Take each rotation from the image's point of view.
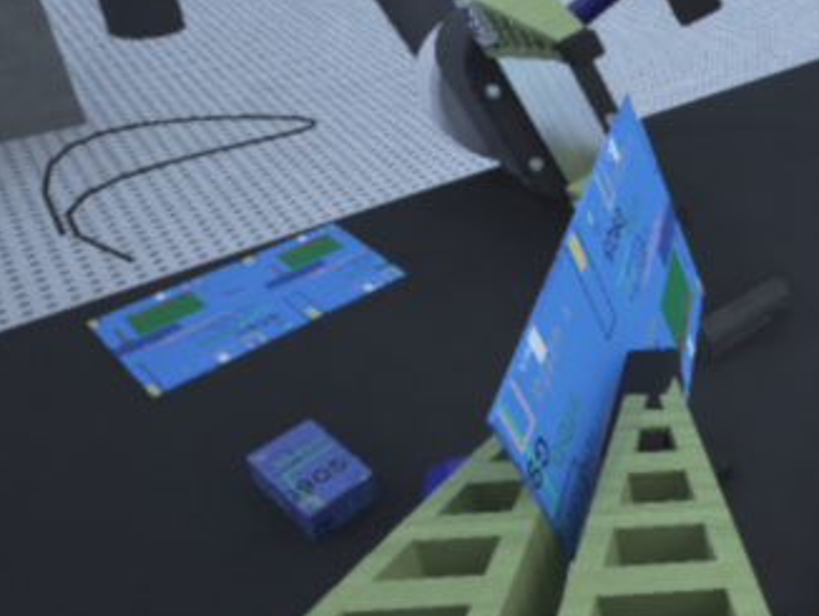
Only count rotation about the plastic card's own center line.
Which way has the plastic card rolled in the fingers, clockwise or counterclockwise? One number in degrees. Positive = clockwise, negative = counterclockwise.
-11
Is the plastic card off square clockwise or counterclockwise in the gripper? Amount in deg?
counterclockwise, 11°
